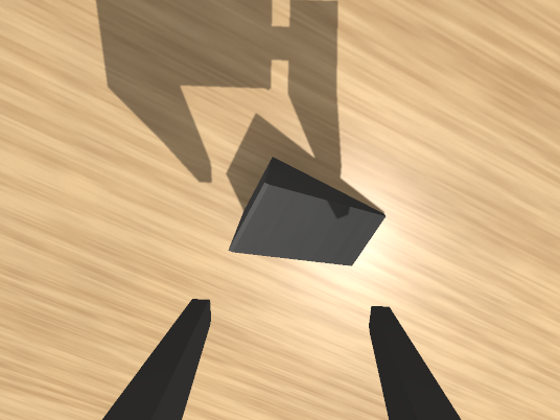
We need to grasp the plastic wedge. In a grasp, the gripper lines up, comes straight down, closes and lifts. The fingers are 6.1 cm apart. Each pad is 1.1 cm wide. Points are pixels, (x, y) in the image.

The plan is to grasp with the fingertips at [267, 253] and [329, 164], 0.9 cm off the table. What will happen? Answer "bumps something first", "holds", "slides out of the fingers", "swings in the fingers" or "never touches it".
holds
